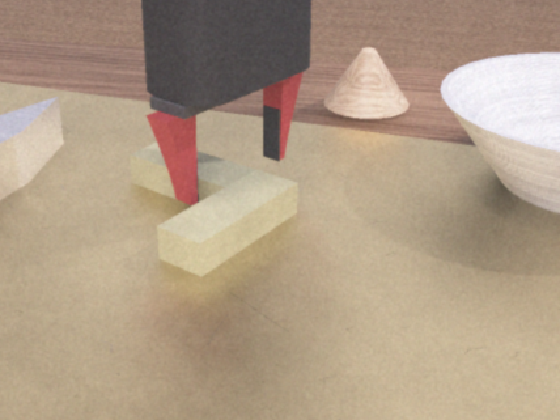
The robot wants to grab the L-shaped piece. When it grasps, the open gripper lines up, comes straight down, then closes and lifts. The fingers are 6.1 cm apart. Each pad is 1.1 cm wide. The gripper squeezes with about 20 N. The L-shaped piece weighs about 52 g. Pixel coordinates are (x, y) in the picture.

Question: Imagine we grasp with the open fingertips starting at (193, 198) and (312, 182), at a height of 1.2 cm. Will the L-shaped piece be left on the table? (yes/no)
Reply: no
